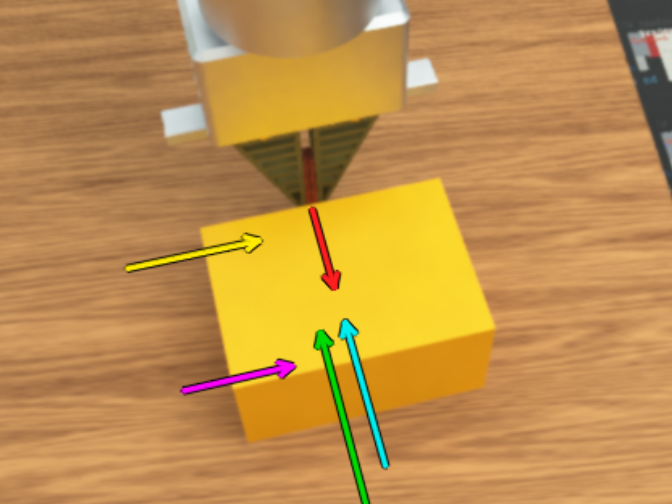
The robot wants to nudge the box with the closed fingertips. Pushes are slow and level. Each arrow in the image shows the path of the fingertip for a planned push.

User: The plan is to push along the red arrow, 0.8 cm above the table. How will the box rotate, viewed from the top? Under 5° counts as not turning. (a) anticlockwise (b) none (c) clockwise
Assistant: b
